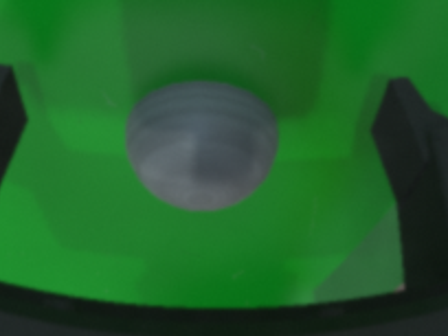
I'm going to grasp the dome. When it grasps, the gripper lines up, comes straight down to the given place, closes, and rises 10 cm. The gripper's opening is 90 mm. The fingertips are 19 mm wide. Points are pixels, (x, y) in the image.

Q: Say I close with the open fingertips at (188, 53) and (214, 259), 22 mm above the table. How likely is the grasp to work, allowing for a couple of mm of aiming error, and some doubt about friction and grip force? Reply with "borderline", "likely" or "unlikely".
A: unlikely
